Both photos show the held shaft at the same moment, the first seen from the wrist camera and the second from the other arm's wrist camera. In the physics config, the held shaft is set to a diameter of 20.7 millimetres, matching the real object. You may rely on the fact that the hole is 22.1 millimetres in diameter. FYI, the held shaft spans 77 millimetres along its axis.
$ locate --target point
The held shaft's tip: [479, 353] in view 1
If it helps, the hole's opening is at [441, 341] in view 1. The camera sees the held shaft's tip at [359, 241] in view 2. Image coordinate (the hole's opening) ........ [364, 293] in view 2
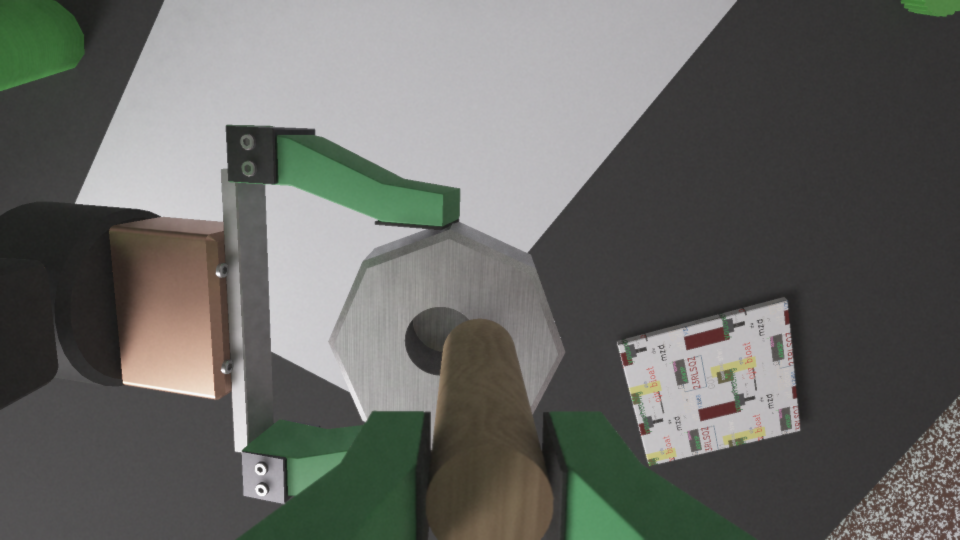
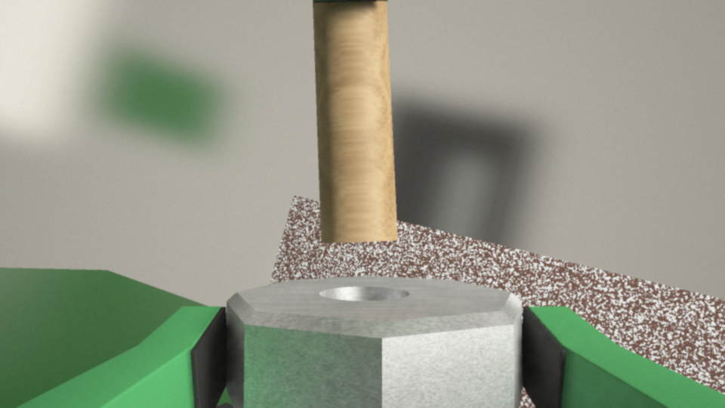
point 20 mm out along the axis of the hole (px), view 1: [435, 366]
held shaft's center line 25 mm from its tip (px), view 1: [481, 386]
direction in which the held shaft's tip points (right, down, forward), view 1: [-0.01, -0.18, 0.98]
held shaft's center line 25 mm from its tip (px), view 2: [355, 150]
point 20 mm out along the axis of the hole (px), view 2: [364, 211]
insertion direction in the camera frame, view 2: [0.00, 1.00, -0.04]
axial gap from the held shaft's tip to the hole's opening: 12.1 mm
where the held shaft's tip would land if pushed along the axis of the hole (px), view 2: [359, 286]
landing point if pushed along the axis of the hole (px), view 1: [479, 339]
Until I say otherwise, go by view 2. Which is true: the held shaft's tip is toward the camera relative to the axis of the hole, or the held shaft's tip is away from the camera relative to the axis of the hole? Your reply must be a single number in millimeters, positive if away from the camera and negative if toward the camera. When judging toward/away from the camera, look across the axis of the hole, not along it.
11.7
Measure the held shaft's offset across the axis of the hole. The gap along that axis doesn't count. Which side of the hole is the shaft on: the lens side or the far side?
the far side
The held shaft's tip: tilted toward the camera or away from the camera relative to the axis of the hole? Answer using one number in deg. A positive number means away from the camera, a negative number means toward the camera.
-2
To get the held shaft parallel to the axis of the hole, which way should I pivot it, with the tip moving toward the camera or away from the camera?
away
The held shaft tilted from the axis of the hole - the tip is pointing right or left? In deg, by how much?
2° right
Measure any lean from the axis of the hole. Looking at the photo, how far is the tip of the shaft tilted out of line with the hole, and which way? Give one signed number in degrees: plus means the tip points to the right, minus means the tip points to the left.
2°
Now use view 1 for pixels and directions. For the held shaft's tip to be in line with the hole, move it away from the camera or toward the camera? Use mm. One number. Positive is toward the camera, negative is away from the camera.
-2.2
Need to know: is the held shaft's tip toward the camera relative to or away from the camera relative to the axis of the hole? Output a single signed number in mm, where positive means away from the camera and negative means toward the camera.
-2.2
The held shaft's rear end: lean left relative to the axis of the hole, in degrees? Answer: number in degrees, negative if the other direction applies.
-2
